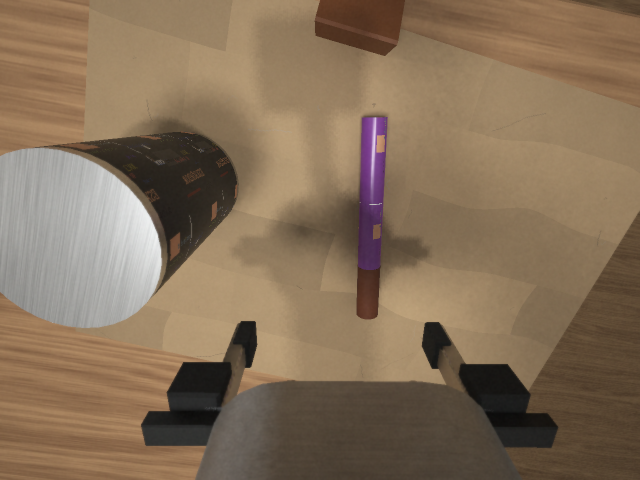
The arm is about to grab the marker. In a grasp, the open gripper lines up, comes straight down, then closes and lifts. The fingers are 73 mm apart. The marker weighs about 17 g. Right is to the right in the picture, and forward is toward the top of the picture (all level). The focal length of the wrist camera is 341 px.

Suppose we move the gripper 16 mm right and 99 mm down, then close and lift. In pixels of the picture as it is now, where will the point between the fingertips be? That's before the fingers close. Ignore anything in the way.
[353, 250]

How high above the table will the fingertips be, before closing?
6 mm

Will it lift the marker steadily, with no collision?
Yes.
